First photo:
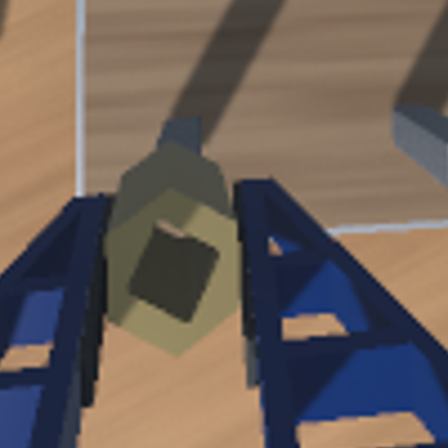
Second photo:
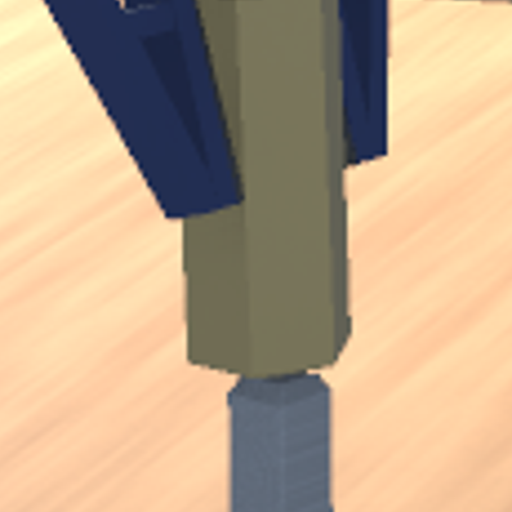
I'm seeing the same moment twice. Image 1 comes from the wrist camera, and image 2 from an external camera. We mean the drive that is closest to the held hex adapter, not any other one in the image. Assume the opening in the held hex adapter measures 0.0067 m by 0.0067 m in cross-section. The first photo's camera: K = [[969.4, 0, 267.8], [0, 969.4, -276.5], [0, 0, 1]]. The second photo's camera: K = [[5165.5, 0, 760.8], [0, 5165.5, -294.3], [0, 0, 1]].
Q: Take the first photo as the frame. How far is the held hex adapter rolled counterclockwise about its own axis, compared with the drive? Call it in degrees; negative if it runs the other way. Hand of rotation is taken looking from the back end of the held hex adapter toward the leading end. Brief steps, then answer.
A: Across its leading end, its midline runs from (125, 175) to (220, 224)
Matched to the drive, that would run from (118, 204) to (225, 196)
So it's rolled about 28° clockwise
Final answer: -28
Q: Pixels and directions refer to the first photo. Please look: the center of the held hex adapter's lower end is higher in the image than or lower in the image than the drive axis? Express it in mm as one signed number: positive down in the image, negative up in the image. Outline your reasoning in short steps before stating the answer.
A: Leading end at (172, 200), drive at (174, 186)
Gap along the axis ≈ 1.7 mm
Pushed straight on, it lands at (173, 197)
Its miss has a component of 10.8 px down in the image
Scale that way ≈ 8.59 px/mm
Offset = 10.8 / 8.59 = 1.3 mm
Final answer: 1.3
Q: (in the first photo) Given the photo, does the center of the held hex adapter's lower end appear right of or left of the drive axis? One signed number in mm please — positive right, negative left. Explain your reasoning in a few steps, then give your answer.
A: Leading end at (172, 200), drive at (174, 186)
Gap along the axis ≈ 1.7 mm
Pushed straight on, it lands at (173, 197)
Its miss has a component of 0.9 px left
Scale that way ≈ 7.89 px/mm
Offset = 0.9 / 7.89 = 0.1 mm
Final answer: -0.1
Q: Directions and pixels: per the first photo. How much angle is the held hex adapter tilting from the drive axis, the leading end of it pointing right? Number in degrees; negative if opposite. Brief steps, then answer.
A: Leading end at (172, 200)
30 mm back along its center line: (173, 264)
If it were straight, that would be at (160, 264)
The difference has a component of 13.3 px right
At about 10.49 px/mm, that's 13.3 / 10.49 = 1.3 mm
Its back end leans asin(1.3 / 30) = 2° that way, so its leading end points left
Final answer: -2
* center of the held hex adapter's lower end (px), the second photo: (270, 351)
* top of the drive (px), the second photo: (279, 374)
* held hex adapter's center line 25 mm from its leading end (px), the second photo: (258, 61)
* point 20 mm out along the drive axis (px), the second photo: (277, 141)
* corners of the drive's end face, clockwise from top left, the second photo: (235, 376), (278, 361), (324, 373), (281, 388)
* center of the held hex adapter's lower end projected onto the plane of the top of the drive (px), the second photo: (270, 371)
